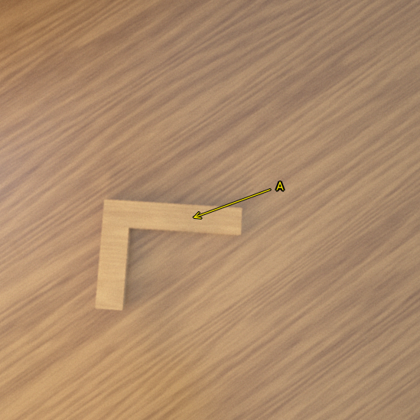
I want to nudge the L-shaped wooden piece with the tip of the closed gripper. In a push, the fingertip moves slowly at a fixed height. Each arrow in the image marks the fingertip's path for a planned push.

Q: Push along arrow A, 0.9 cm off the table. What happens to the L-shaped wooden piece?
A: It slides, and turns clockwise by about 15° (seen from above).
